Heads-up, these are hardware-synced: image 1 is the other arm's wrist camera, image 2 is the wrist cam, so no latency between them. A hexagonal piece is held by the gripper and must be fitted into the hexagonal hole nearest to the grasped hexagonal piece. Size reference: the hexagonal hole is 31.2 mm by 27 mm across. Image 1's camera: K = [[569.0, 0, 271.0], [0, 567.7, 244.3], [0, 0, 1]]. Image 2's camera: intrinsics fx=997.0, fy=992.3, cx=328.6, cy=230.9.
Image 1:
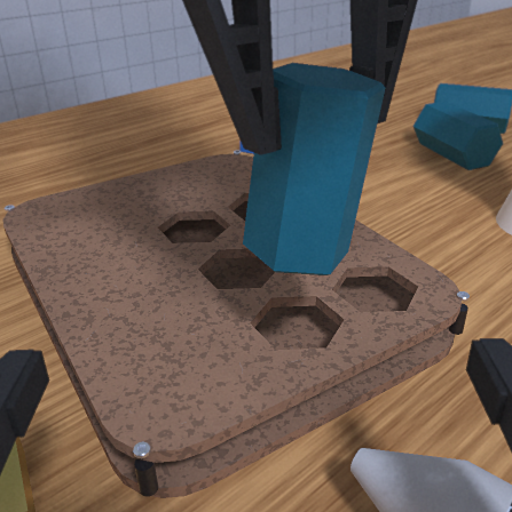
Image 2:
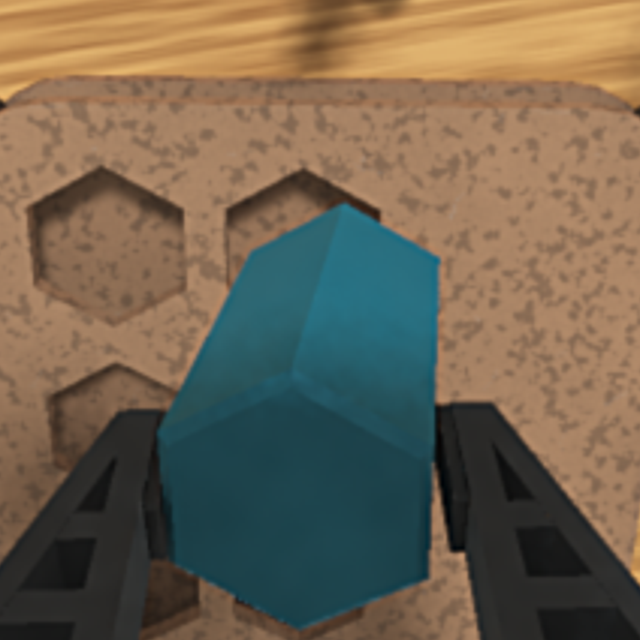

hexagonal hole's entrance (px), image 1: [297, 321]
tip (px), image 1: [295, 251]
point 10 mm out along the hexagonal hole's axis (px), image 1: [297, 296]
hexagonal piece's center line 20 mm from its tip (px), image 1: [306, 187]
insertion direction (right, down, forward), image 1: [0.01, 0.85, 0.52]
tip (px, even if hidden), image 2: [345, 300]
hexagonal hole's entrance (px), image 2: [302, 250]
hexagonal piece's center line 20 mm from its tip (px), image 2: [329, 367]
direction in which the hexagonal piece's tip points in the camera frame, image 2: [0.12, -0.35, 0.93]
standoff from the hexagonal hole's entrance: 32.8 mm
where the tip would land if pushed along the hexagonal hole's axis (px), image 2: [338, 215]
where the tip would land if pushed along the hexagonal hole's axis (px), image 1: [293, 339]

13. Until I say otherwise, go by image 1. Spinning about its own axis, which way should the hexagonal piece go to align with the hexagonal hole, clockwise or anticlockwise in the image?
It should go clockwise.

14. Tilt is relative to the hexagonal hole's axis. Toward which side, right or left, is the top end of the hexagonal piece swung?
right

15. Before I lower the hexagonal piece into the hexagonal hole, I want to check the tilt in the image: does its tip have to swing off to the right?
Yes

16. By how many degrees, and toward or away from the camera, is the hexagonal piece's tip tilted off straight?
3.0 degrees, toward the camera.

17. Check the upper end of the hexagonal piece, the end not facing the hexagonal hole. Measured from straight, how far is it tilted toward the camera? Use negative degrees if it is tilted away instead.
-3.0°

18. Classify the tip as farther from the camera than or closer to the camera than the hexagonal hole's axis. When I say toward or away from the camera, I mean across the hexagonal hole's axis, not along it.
closer

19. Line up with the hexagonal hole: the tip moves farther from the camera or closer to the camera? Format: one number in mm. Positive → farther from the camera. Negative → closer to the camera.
9.1
